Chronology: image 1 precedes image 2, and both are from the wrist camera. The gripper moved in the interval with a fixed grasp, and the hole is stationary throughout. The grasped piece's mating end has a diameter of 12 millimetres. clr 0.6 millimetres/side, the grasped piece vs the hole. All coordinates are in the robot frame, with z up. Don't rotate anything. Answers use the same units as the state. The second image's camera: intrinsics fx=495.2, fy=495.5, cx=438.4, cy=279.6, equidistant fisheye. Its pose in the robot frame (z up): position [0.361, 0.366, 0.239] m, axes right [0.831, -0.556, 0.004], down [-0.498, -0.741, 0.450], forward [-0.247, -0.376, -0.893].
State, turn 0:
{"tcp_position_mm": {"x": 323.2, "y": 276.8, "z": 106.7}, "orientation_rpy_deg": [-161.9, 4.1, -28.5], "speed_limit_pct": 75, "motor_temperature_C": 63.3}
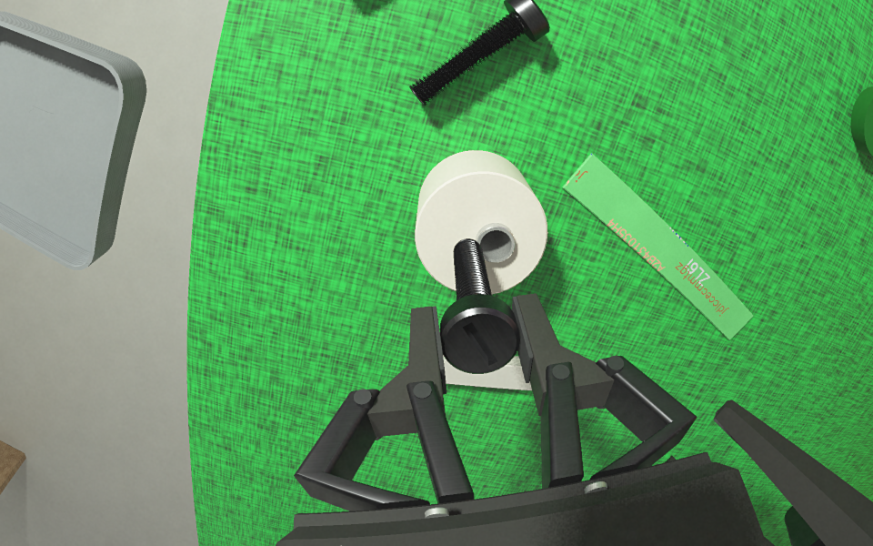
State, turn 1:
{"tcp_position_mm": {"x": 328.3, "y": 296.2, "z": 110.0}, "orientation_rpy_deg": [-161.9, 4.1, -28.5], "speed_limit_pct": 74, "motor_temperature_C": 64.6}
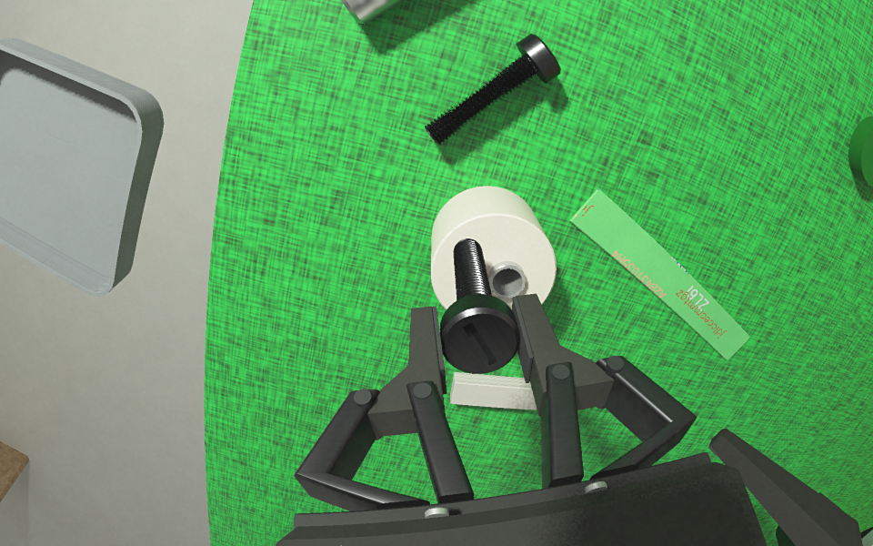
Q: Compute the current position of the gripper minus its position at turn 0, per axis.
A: {"x": 5.1, "y": 19.4, "z": 3.3}

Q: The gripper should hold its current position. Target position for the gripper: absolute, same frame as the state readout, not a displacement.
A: {"x": 328.3, "y": 296.2, "z": 110.0}
